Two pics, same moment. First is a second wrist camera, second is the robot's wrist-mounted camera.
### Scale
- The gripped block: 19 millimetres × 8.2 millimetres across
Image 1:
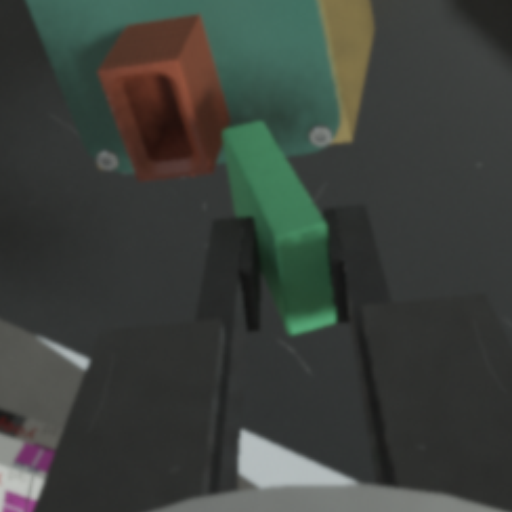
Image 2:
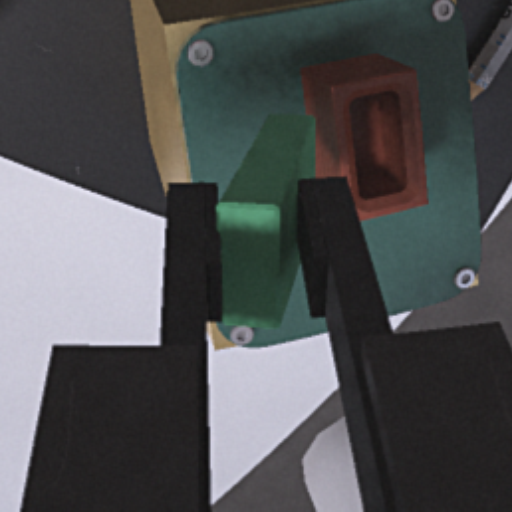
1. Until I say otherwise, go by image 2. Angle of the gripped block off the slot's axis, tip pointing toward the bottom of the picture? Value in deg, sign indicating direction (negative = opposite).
-6
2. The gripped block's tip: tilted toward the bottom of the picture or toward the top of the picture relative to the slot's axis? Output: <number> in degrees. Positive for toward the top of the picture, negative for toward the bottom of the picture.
+6
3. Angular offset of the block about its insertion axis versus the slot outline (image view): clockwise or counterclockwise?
clockwise
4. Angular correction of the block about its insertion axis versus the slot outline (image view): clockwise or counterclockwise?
counterclockwise
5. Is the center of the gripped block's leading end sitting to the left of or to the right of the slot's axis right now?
Left
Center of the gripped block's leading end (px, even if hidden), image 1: (248,167)
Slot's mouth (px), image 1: (156,124)
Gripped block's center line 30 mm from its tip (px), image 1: (292,253)
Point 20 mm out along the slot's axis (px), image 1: (129,182)
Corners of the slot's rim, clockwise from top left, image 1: (117,84), (165,78), (193,163), (147,168)
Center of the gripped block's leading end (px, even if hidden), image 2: (292,165)
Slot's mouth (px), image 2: (382,148)
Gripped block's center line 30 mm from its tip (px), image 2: (259,243)
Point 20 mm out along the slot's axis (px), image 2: (423,176)
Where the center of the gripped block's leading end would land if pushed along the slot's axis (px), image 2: (275,147)
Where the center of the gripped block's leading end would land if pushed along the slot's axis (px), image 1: (257,132)
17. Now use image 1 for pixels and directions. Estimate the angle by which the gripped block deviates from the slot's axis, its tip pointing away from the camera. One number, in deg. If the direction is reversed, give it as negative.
+15
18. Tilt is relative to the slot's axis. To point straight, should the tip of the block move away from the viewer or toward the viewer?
toward
